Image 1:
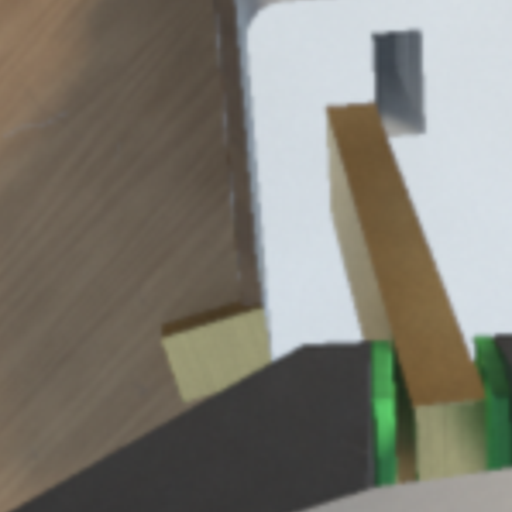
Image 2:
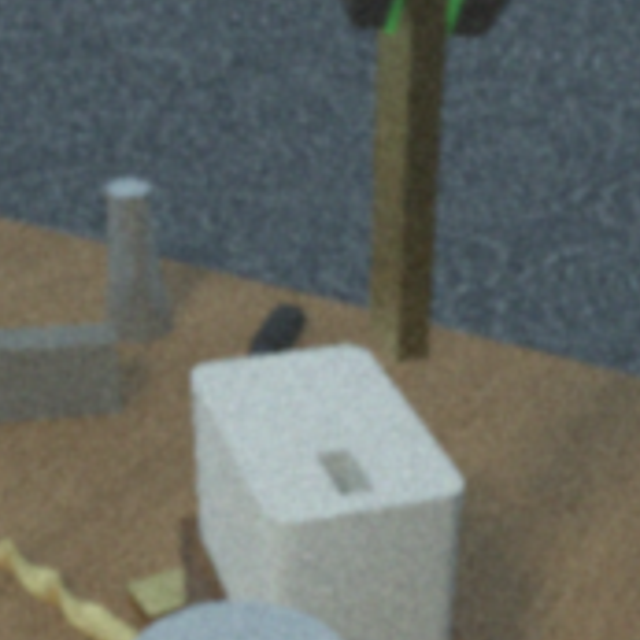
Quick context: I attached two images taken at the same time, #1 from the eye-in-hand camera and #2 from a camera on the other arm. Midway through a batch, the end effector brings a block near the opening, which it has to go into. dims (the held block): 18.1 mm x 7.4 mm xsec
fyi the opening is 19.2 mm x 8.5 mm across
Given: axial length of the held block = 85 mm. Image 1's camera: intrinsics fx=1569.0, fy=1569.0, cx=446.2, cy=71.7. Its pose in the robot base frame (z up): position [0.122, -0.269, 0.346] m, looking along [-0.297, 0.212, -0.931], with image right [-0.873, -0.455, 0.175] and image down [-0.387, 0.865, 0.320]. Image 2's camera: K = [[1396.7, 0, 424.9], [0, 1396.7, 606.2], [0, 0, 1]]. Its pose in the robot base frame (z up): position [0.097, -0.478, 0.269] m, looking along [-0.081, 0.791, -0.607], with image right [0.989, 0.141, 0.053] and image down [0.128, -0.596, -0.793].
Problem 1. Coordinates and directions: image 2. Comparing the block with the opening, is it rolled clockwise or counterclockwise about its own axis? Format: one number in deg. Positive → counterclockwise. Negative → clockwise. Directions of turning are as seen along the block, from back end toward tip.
-1

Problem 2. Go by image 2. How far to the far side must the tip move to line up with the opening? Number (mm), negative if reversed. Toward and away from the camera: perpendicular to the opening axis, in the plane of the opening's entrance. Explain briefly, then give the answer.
Image 2: tip at (398, 343), opening at (344, 472)
Image 1: tip at (352, 159), opening at (399, 84)
Let g be the gap along the axis, d the offset away from image 2's camera, and s the offset to the right in image 2
s ≈ 11.1 mm
In image 2 it looks 28.6 mm out along the axis: 0.85 g + 0.53 d - 0.01 s = 28.6
In image 1 it looks -11.1 mm across the axis (right is positive): -0.65 d - 0.76 s = -11.1
Solving: g = 31.2 mm, d = 4.1 mm
Answer: -4.1

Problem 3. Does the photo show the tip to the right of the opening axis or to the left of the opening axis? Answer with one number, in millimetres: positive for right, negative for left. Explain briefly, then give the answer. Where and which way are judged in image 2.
Tip at (398, 343), opening at (344, 472)
Gap along the axis ≈ 31.4 mm
Pushed straight in, it lands at (392, 464)
Its miss has a component of 47.7 px right
Scale that way ≈ 4.29 px/mm
Offset = 47.7 / 4.29 = 11.1 mm
Answer: 11.1

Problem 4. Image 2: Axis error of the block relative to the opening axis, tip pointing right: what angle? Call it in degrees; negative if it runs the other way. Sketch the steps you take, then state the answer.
Tip at (398, 343)
50 mm back along its center line: (408, 114)
If it were straight, that would be at (408, 115)
The difference has a component of 0.8 px left
At about 5.02 px/mm, that's 0.8 / 5.02 = 0.2 mm
Its back end leans asin(0.2 / 50) = 0° that way
Answer: 0

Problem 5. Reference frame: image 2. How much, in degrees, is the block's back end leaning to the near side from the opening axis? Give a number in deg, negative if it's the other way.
-1

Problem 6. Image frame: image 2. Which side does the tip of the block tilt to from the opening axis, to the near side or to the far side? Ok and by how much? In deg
near side, 1°
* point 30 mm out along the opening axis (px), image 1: (428, 148)
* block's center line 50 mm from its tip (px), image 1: (401, 316)
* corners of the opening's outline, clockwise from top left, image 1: (371, 33), (421, 28), (426, 134), (377, 138)
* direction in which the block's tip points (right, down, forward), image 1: [-0.18, -0.33, 0.93]
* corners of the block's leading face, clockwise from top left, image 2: (369, 327), (400, 323), (428, 359), (396, 363)
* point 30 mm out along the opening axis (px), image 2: (347, 355)
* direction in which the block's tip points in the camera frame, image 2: [-0.05, 0.80, 0.60]
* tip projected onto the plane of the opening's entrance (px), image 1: (330, 90)
